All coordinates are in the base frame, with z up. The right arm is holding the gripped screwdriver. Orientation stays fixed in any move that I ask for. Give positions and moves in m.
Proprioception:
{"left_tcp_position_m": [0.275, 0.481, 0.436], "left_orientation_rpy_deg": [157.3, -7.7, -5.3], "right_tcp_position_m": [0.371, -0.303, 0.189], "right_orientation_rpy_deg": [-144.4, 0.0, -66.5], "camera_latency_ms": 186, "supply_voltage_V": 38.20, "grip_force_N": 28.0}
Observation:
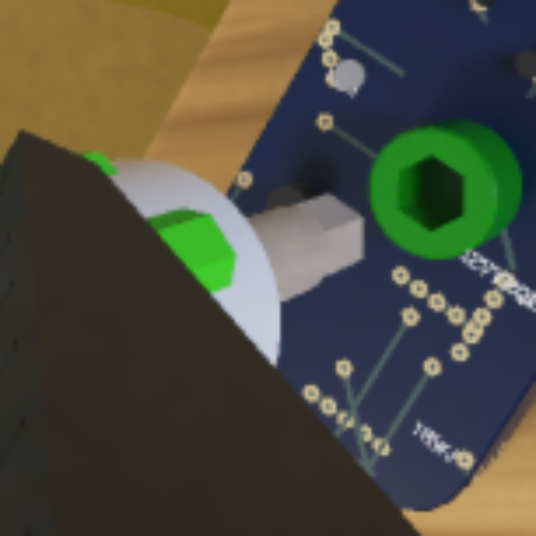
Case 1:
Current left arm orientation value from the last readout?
[157.3, -7.7, -5.3]
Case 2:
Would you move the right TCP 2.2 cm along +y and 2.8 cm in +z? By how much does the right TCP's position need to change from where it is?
[0.000, 0.022, 0.028]
